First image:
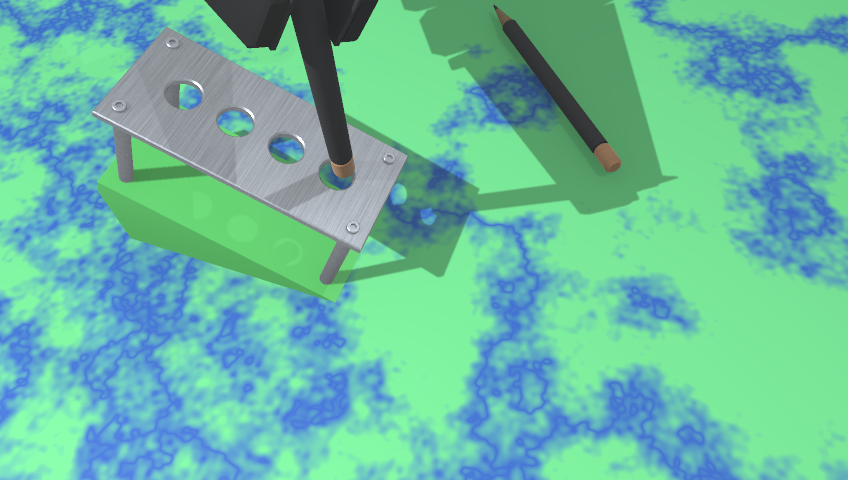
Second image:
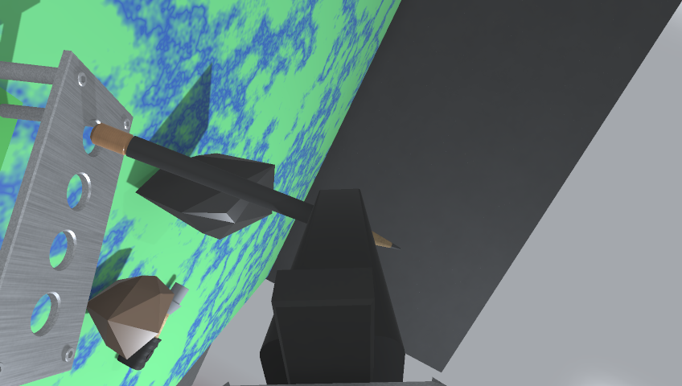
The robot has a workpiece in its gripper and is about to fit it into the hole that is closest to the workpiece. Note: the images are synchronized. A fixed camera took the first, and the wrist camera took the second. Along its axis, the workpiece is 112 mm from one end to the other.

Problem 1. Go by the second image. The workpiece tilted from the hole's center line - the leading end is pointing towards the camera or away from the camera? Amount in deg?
10 degrees towards

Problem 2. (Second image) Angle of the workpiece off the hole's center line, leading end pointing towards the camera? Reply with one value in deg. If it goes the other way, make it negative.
10

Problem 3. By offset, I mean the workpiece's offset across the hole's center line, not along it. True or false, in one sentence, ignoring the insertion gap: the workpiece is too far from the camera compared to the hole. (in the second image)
False, it is not too far from the camera.

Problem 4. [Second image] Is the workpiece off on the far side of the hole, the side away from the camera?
No
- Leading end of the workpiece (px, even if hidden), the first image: (344, 168)
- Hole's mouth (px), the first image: (337, 173)
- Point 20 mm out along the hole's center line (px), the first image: (351, 140)
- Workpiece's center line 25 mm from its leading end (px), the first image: (336, 134)
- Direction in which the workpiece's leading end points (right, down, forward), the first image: [-0.02, 0.30, 0.95]
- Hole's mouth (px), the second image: (94, 138)
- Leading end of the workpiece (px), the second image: (94, 132)
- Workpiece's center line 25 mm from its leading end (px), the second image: (174, 162)
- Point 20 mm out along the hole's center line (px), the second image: (158, 144)
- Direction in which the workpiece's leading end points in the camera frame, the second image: [-0.90, -0.36, -0.25]
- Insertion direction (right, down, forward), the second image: [-0.99, -0.10, -0.07]
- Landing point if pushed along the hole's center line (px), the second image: (91, 131)
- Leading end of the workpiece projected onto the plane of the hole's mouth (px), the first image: (343, 170)

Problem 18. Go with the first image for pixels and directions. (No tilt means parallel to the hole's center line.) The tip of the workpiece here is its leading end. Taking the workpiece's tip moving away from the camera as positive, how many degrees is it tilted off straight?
14°

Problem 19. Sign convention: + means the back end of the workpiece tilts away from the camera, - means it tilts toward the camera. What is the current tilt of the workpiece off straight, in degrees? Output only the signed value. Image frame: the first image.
-14
